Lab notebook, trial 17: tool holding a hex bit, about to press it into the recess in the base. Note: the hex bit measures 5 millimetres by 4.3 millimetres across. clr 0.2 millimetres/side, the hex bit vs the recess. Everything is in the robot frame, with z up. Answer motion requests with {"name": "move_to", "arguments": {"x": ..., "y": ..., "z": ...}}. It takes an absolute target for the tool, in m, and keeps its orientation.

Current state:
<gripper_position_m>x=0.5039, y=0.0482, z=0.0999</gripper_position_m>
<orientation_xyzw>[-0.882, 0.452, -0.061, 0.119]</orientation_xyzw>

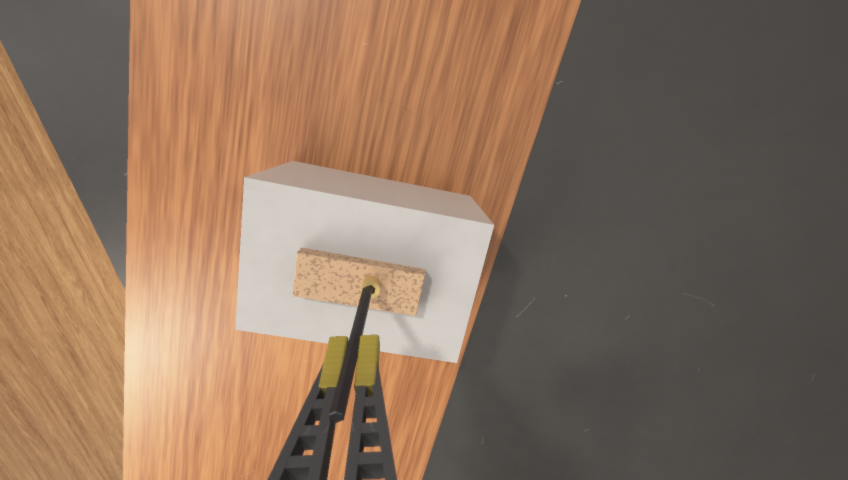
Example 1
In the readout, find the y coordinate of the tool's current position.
0.0482

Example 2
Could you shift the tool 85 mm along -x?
{"name": "move_to", "arguments": {"x": 0.4189, "y": 0.0482, "z": 0.0999}}
